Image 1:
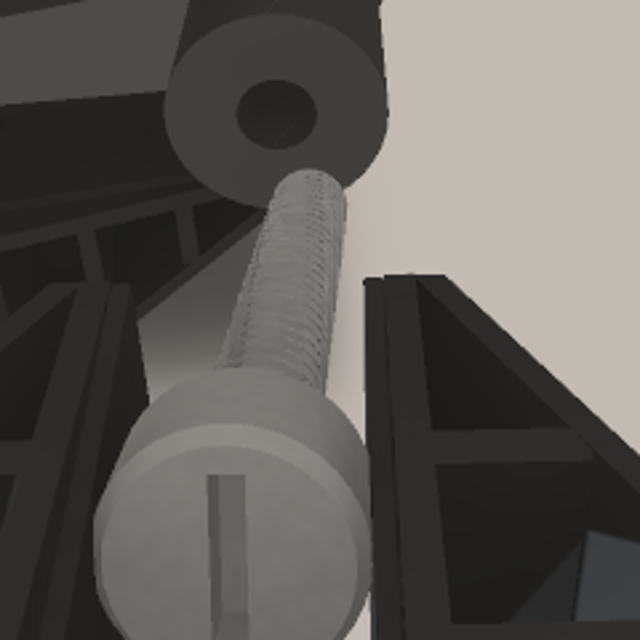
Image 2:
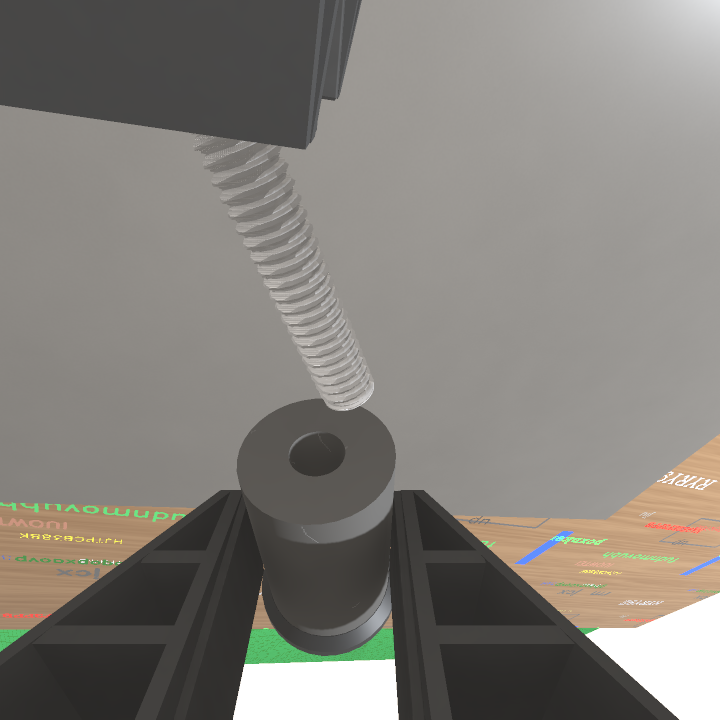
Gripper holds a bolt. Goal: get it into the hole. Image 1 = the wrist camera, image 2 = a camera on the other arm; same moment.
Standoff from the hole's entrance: 0.7 cm
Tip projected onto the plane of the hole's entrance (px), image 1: (311, 153)
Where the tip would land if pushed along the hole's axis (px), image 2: (350, 436)
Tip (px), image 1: (309, 204)
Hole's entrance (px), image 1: (276, 115)
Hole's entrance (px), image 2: (317, 452)
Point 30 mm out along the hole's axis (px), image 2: (288, 184)
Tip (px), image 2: (349, 392)
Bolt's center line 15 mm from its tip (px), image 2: (296, 276)

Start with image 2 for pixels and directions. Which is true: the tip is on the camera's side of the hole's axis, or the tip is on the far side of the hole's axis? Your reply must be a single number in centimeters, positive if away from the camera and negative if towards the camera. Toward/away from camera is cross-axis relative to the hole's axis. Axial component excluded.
+0.2

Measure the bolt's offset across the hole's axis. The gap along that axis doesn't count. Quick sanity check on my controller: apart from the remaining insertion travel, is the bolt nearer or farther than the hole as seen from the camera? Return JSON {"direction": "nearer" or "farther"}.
{"direction": "farther"}

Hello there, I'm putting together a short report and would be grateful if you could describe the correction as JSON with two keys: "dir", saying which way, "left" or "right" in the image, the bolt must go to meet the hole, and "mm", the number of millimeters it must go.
{"dir": "left", "mm": 4}

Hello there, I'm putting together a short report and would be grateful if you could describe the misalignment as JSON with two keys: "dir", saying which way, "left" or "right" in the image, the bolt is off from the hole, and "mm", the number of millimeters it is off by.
{"dir": "right", "mm": 4}
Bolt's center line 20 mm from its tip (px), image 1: (285, 313)
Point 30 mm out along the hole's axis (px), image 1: (255, 383)

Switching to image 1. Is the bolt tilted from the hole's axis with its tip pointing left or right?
Right

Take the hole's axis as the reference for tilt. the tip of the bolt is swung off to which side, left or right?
right
